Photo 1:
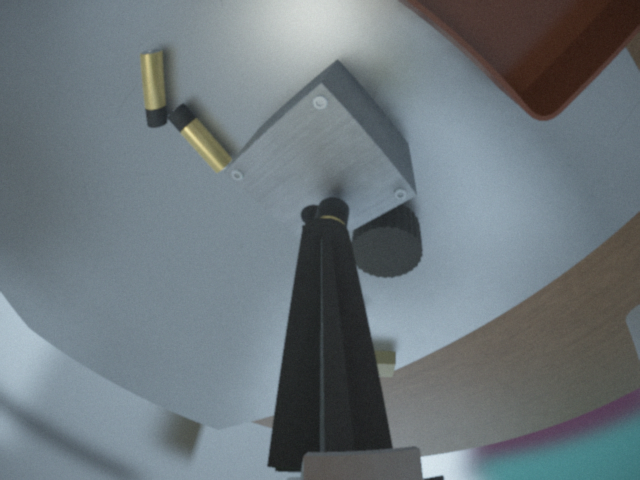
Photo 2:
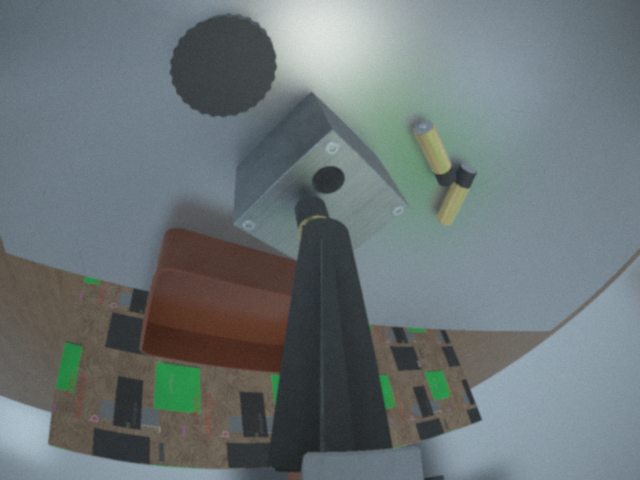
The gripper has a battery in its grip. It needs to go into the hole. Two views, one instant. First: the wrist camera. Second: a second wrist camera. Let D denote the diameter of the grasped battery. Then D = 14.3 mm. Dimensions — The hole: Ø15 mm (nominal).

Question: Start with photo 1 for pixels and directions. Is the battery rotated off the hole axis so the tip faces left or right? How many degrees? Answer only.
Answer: 0 deg

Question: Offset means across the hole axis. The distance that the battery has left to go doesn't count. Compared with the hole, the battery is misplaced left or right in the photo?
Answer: Right

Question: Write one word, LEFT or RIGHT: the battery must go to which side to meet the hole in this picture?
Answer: LEFT

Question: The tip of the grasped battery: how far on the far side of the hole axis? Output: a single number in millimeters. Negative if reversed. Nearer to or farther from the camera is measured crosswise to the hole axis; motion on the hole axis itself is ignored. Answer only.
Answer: -12

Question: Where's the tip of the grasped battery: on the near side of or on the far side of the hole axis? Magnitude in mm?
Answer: Near side, 12 mm
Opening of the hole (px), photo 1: (315, 217)
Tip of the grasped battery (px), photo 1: (333, 209)
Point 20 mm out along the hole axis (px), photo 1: (307, 245)
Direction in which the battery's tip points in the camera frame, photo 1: [0.16, -0.68, 0.71]
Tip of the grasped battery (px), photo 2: (310, 208)
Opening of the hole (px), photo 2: (328, 180)
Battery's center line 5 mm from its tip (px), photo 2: (312, 215)
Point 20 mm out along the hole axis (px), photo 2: (338, 208)
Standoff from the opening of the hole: 6 mm
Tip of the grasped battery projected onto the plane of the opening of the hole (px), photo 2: (308, 200)
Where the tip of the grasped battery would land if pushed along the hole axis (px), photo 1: (335, 202)
